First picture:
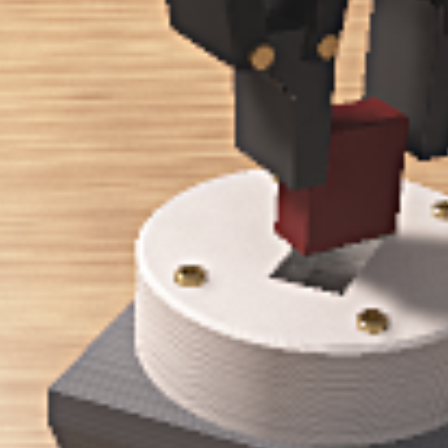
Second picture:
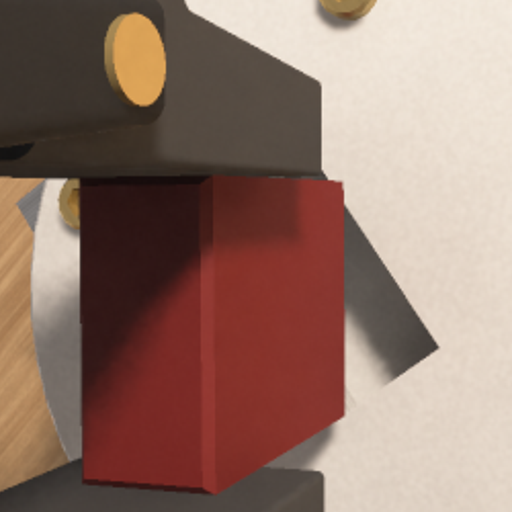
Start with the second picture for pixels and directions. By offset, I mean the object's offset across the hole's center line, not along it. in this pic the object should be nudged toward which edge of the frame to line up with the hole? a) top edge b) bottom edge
a
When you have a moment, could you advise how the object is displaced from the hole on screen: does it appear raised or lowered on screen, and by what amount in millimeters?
Lowered, 2 mm
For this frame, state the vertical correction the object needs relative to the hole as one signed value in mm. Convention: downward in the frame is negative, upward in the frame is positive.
+2 mm
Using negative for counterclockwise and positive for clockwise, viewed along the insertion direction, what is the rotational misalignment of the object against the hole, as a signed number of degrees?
+35.0°
